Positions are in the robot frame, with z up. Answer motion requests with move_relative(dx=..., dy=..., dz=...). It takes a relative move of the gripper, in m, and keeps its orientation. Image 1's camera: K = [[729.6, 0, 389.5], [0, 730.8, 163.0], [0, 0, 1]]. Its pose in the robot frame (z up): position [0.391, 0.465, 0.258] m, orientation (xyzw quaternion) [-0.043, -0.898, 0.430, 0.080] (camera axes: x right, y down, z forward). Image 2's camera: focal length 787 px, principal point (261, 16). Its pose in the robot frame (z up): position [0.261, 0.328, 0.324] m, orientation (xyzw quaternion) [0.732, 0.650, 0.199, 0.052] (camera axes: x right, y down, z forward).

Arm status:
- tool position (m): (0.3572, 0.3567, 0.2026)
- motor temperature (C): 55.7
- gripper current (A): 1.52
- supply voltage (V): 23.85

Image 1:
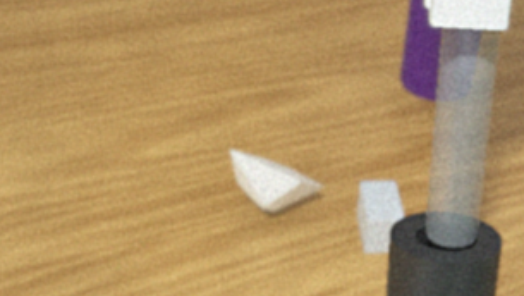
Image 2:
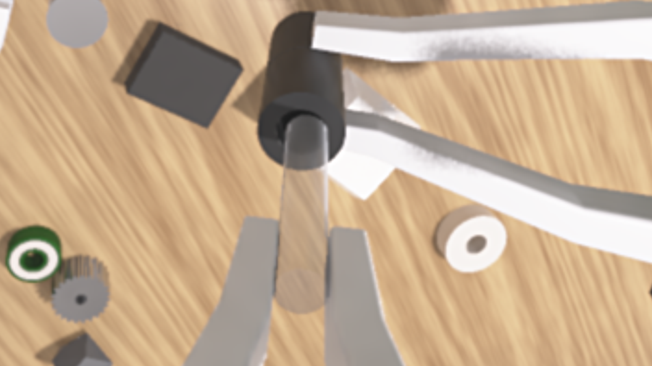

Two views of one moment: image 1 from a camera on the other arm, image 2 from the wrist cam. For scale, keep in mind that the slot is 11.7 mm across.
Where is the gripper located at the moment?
(0.3572, 0.3567, 0.2026)
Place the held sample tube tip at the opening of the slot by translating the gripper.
move_relative(dx=0.0006, dy=-0.0012, dz=-0.0009)
